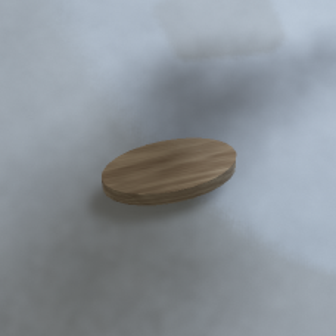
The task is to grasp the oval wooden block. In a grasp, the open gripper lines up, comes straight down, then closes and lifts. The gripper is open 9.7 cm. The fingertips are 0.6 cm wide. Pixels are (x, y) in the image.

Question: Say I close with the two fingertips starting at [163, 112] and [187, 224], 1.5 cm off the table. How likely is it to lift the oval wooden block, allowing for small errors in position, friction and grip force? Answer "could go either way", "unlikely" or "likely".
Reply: could go either way
